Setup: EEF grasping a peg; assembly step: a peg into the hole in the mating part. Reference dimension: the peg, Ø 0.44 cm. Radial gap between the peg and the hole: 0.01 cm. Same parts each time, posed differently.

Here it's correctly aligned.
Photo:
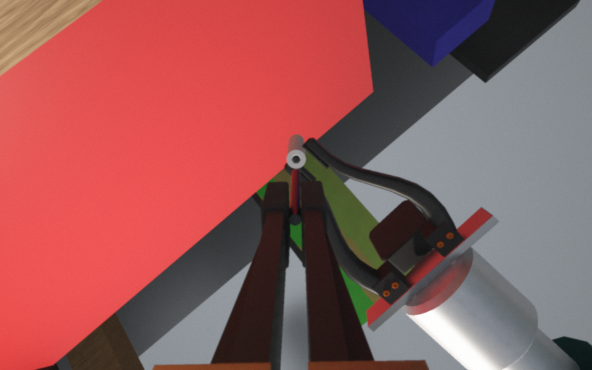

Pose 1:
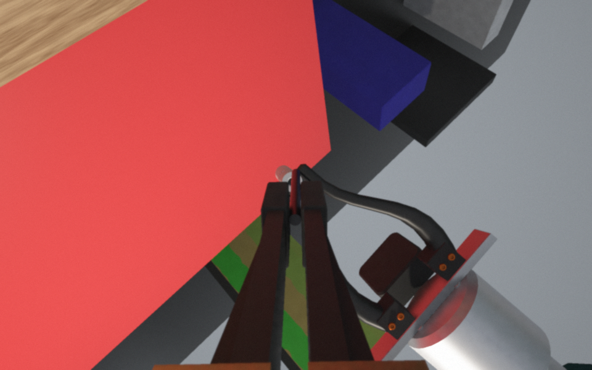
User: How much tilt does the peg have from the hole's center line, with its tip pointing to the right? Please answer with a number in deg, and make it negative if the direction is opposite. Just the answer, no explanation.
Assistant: 7
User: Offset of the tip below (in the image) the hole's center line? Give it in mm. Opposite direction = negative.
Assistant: -6.7
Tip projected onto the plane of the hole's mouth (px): (292, 170)
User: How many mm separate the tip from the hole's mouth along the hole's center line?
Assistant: Can't tell exactly from nearly end-on: roughly 13 to 35 mm. A look from the side would help.

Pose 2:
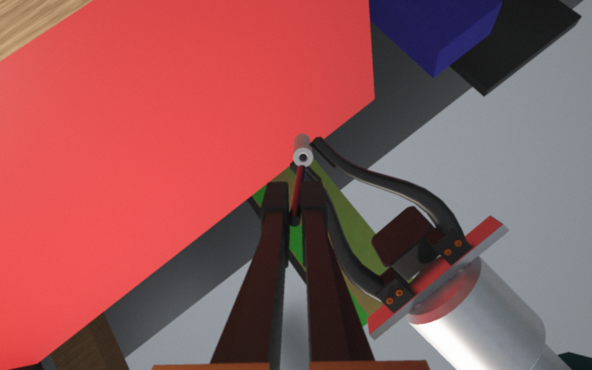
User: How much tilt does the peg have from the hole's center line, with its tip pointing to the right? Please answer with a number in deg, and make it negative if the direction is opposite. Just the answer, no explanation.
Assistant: 3
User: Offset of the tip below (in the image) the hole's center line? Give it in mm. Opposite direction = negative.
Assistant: 1.0
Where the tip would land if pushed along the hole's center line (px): (301, 159)
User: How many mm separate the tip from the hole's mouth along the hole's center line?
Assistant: Can't tell exactly from nearly end-on: roughly 18 to 41 mm. A look from the side would help.

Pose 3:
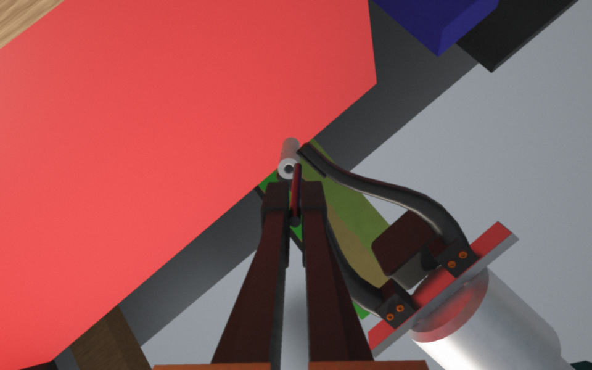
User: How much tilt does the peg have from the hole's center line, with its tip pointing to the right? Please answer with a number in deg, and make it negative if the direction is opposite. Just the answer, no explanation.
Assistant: 0
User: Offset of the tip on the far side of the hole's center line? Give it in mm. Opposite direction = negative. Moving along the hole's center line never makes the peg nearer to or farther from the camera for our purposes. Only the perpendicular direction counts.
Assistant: -1.9
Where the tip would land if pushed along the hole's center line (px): (297, 165)
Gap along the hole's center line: 1.6 mm

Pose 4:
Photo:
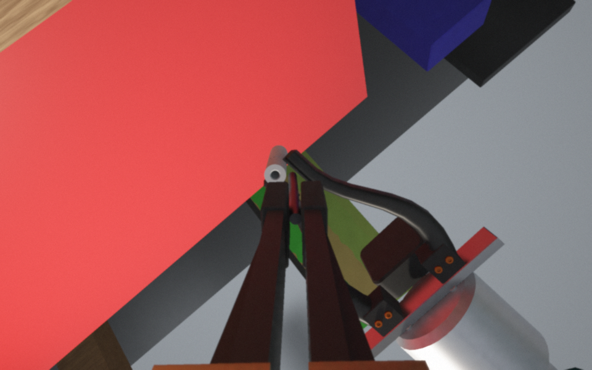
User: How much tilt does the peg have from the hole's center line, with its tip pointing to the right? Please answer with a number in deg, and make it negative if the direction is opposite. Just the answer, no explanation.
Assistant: -1
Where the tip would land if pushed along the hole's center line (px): (292, 175)
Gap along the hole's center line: 1.4 mm

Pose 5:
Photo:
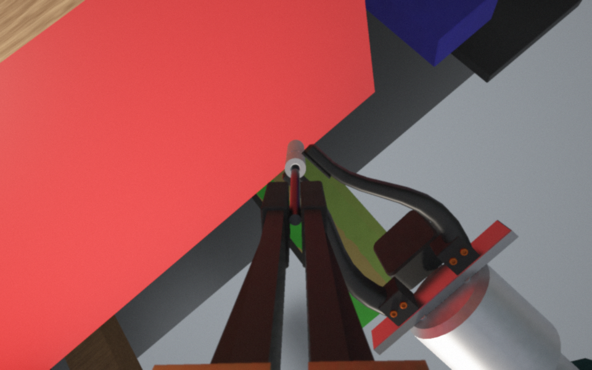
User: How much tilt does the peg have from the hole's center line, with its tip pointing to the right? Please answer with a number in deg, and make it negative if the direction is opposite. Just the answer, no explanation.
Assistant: 0
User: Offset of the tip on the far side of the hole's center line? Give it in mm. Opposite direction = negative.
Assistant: 0.1
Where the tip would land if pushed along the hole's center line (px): (295, 168)
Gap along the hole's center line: 7.9 mm

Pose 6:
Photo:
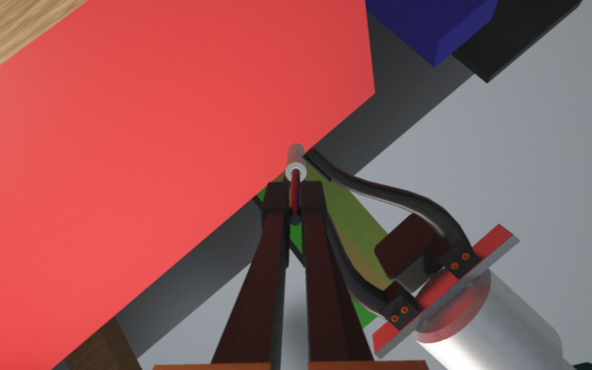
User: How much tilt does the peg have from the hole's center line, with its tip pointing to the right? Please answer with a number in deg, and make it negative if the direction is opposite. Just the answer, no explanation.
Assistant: 0
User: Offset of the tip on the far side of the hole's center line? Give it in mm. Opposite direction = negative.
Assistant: -1.7
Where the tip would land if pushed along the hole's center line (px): (295, 169)
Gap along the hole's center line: 6.5 mm

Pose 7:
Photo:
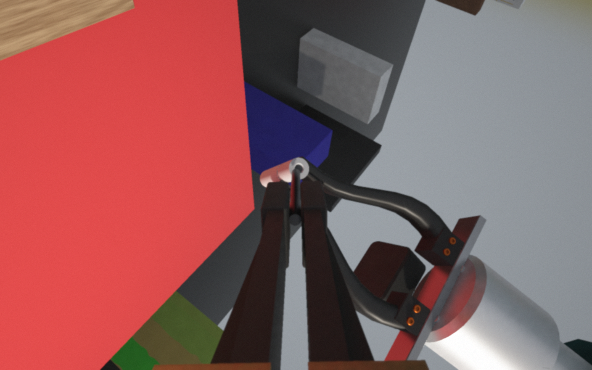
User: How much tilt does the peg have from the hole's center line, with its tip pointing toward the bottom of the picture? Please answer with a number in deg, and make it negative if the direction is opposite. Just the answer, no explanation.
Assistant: -15
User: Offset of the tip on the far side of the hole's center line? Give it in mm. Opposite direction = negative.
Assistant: -3.6
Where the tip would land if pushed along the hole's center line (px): (294, 173)
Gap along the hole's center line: 2.5 mm
